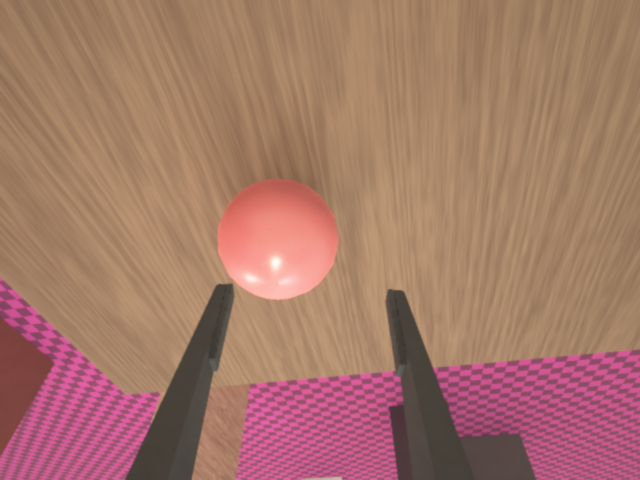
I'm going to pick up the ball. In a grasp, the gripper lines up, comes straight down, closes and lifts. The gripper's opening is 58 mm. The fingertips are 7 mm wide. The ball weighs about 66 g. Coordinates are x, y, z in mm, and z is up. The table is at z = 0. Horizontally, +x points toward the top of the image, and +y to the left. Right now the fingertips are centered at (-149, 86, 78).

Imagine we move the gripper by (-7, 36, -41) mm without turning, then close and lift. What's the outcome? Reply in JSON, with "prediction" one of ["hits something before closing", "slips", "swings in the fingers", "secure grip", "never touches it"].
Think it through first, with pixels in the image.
Open fingertips: (174, 232) and (297, 236)
Their height above the table: 37 mm
Way in: a finger hits the ball at (296, 271).
Answer: {"prediction": "hits something before closing"}
